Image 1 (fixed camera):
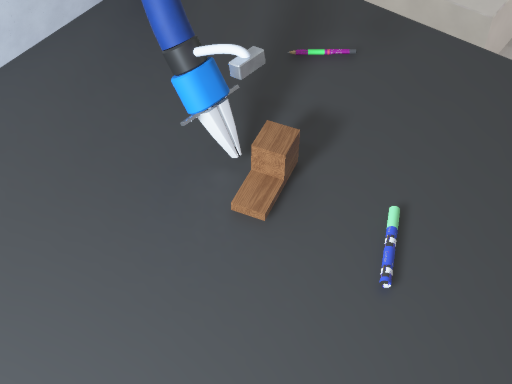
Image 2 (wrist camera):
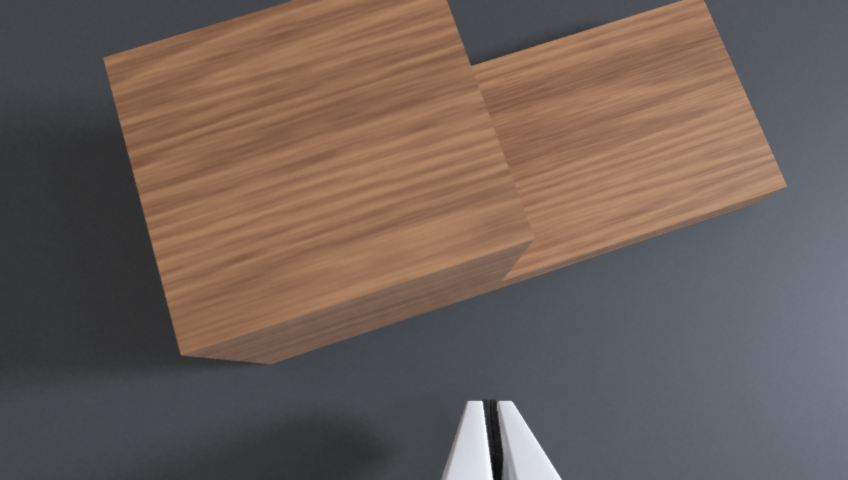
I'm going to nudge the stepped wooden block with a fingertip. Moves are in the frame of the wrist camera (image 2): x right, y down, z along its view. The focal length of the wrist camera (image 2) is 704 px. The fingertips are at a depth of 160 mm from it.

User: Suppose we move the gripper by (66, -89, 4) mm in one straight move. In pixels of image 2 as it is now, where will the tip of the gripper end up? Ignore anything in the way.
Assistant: (769, 35)

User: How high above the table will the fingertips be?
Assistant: 32 mm

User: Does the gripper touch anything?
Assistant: No

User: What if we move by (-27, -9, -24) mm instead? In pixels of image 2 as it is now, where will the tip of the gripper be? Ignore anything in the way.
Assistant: (357, 408)

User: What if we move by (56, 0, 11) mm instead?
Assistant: (716, 410)

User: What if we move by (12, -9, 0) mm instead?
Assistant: (538, 384)
